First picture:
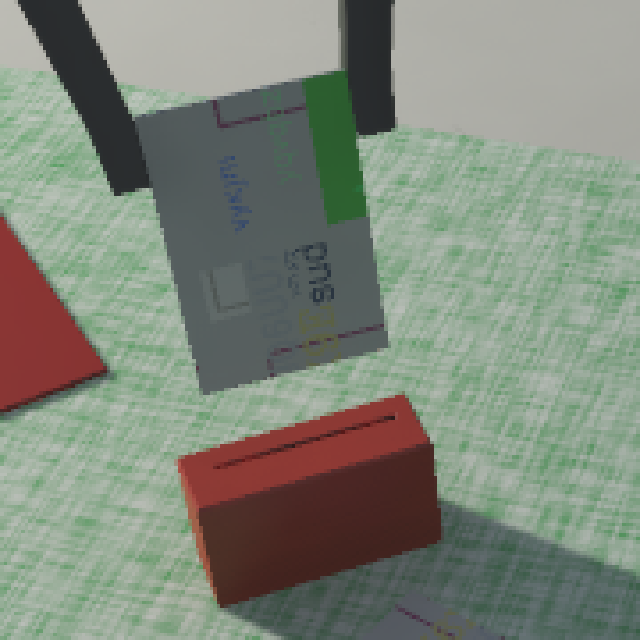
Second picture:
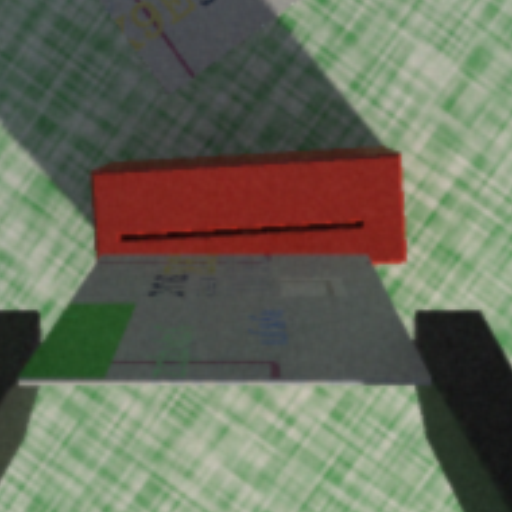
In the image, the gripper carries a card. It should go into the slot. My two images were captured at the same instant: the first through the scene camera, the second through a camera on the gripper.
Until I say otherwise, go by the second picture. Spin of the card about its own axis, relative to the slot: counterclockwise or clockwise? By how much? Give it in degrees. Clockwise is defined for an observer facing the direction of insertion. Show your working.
Across its leading end, its midline runs from (108, 256) to (360, 256)
Matched to the slot, that would run from (109, 263) to (360, 248)
So it's rolled about 3° clockwise
Answer: Clockwise, 3°
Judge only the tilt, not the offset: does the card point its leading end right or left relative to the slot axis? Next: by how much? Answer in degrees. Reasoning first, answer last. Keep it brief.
Leading end at (234, 256)
50 mm back along its center line: (229, 315)
If it were straight, that would be at (224, 297)
The difference has a component of 5.0 px right
At about 6.22 px/mm, that's 5.0 / 6.22 = 0.8 mm
Its tail end leans asin(0.8 / 50) = 1° that way, so its leading end points left
Answer: Left, 1°
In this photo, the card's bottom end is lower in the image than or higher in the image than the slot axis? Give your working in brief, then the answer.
Leading end at (234, 256), slot at (240, 231)
Gap along the axis ≈ 23.8 mm
Pushed straight in, it lands at (238, 241)
Its miss has a component of 10.6 px down in the image
Scale that way ≈ 4.46 px/mm
Offset = 10.6 / 4.46 = 2.4 mm
Answer: Lower
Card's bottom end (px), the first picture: (295, 371)
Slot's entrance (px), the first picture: (306, 441)
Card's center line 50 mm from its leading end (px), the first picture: (265, 216)
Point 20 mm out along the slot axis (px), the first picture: (297, 387)
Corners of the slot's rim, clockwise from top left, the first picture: (218, 464), (392, 414), (393, 417), (219, 467)
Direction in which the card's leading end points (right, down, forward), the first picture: [0.09, 0.68, 0.73]
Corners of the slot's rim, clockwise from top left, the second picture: (123, 235), (357, 221), (357, 227), (124, 240)
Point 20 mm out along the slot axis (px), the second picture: (238, 242)
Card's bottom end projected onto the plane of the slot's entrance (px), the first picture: (306, 435)
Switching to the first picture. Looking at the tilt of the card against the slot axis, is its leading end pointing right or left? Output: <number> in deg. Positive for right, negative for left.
1
